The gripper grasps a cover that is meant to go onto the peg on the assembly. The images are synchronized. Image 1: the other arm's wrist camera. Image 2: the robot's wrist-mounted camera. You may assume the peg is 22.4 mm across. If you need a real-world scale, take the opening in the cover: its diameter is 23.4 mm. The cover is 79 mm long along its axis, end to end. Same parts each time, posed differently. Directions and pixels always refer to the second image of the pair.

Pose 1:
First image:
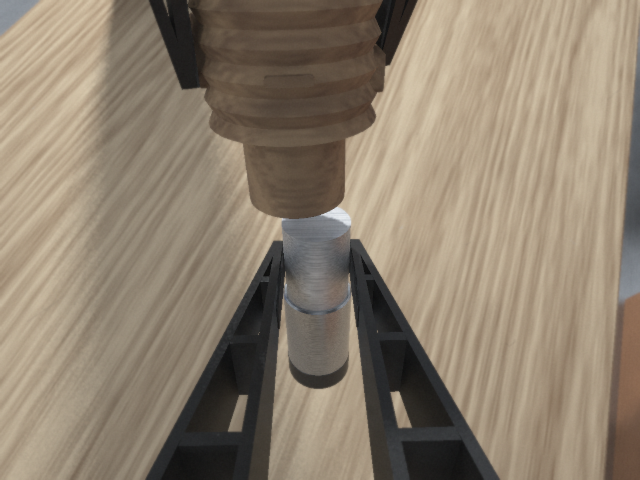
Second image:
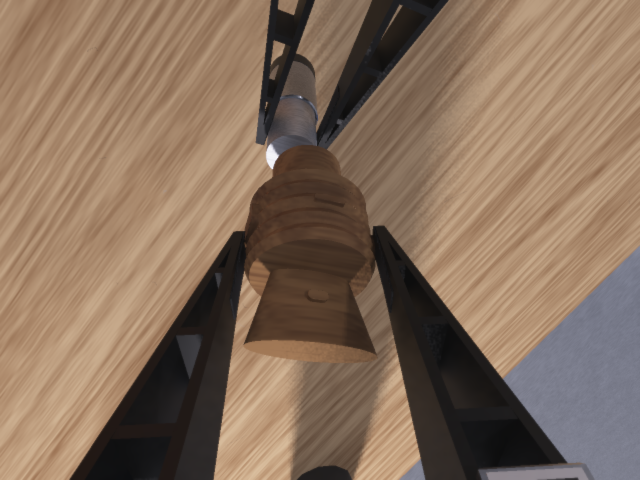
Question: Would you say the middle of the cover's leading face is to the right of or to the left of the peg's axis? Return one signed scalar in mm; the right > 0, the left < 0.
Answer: 6
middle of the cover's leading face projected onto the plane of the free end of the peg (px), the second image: (306,154)
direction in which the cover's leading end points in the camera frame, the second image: [-0.05, -0.77, 0.64]

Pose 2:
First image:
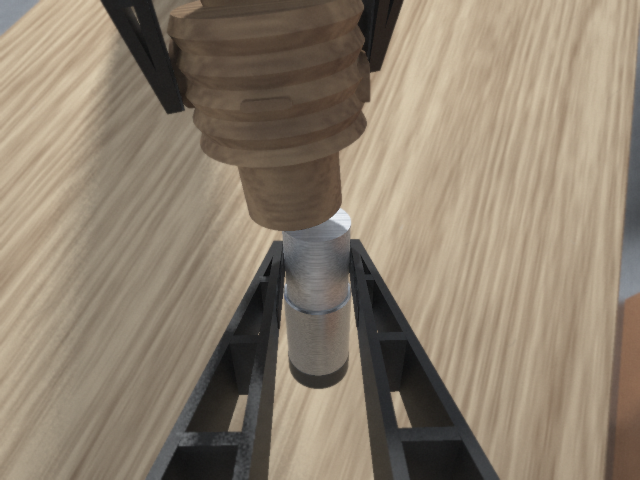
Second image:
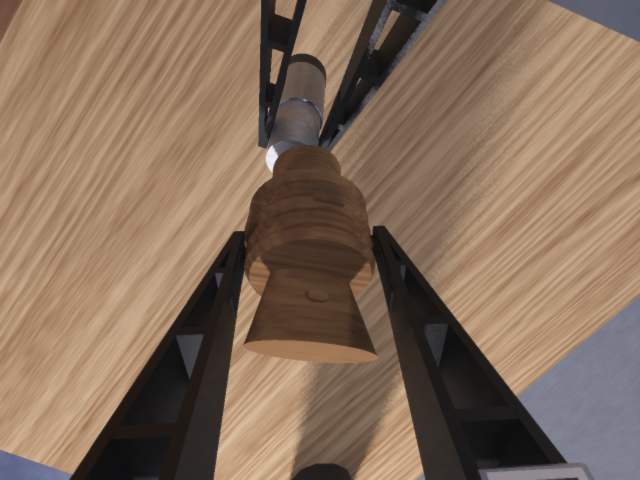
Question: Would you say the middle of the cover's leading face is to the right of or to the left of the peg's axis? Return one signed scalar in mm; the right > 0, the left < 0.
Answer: 7
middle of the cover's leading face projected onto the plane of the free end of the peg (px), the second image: (308,157)
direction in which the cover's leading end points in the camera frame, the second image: [-0.05, -0.77, 0.64]

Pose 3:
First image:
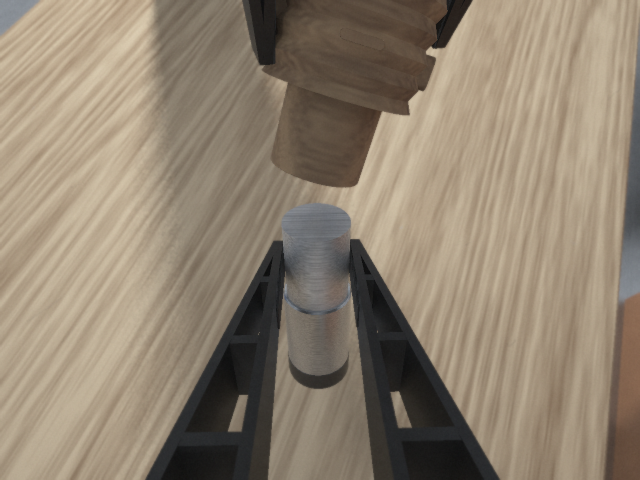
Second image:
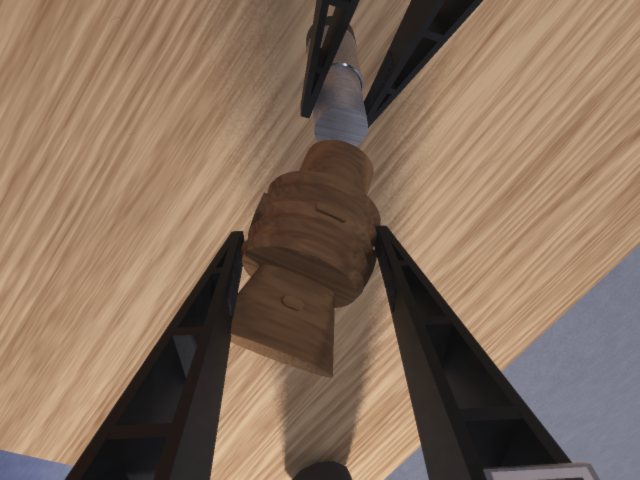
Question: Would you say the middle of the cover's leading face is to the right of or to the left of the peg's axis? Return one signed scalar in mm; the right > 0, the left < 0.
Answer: -2
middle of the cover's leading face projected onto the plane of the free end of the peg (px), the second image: (336,140)
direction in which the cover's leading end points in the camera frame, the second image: [0.28, -0.81, 0.51]
